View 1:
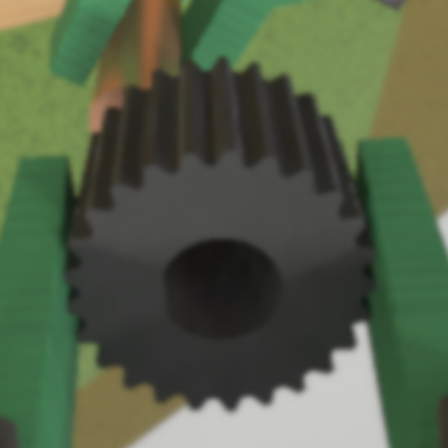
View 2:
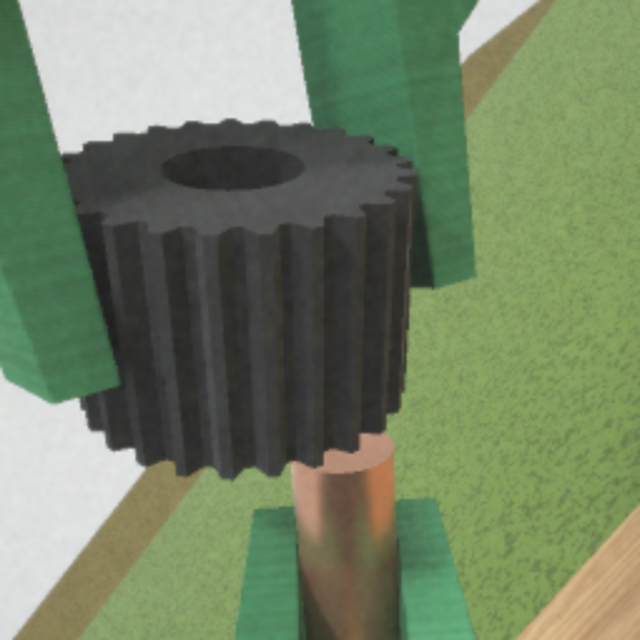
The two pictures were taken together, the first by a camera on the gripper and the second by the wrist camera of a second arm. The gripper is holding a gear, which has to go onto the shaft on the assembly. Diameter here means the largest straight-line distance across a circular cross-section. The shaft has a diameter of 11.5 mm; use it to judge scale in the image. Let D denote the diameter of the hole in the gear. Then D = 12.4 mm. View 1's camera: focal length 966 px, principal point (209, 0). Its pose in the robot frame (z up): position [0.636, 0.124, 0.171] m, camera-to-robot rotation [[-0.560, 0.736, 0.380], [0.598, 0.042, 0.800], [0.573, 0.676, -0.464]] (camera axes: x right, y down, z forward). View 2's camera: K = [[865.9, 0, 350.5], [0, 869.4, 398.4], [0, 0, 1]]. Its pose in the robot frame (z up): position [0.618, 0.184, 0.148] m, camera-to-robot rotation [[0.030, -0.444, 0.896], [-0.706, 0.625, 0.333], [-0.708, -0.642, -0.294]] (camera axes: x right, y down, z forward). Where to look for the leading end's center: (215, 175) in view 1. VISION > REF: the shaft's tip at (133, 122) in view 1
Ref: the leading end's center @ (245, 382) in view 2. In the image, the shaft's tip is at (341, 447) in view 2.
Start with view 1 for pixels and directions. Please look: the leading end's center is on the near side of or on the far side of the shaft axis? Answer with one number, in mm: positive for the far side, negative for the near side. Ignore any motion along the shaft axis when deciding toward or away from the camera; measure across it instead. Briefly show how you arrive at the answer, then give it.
View 1: leading end at (215, 175), shaft at (133, 122)
View 2: leading end at (245, 382), shaft at (341, 447)
Let g be the gap along the axis, d the offset away from view 1's camera, and s the offset to the right in view 1
s ≈ 10.6 mm
In view 1 it looks 5.4 mm out along the axis: 0.61 g + 0.79 d - 0.05 s = 5.4
In view 2 it looks 7.0 mm out along the axis: 0.89 g + 0.41 d - 0.21 s = 7.0
Solving: g = 10.7 mm, d = -0.8 mm
Answer: -0.8
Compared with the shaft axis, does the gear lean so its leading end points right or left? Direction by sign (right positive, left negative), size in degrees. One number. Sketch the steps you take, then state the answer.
Leading end at (215, 175)
20 mm back along its center line: (220, 279)
If it were straight, that would be at (216, 302)
The difference has a component of 2.1 px right
At about 9.75 px/mm, that's 2.1 / 9.75 = 0.2 mm
Its tail end leans asin(0.2 / 20) = 1° that way, so its leading end points left
Answer: -1
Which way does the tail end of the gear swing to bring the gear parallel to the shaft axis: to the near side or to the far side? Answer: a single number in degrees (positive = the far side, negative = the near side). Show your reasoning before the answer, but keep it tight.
If it were straight, the gear would be seen about 40° from end-on
It's seen about 31° from end-on
Its tail end leans 40 - 31 = 9° to the near side, so its leading end points to the far side
Answer: 9
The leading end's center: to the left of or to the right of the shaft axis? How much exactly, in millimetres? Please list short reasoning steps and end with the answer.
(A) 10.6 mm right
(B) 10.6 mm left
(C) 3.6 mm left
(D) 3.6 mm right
Leading end at (215, 175), shaft at (133, 122)
Gap along the axis ≈ 10.7 mm
Pushed straight on, it lands at (214, 121)
Its miss has a component of 81.3 px right
Scale that way ≈ 7.66 px/mm
Offset = 81.3 / 7.66 = 10.6 mm
Answer: A
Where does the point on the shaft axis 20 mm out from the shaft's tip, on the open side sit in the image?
(121, 230)
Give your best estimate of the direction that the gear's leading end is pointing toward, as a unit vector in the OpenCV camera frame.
[-0.02, -0.36, 0.93]
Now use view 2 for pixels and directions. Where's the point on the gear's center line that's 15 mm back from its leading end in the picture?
(237, 239)
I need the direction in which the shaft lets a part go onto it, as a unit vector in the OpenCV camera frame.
[0.05, 0.91, 0.41]
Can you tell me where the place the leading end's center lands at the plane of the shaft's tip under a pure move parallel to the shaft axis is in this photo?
(255, 477)
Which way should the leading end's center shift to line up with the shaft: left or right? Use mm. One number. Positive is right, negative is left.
9.5
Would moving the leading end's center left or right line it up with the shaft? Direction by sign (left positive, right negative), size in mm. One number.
-9.5
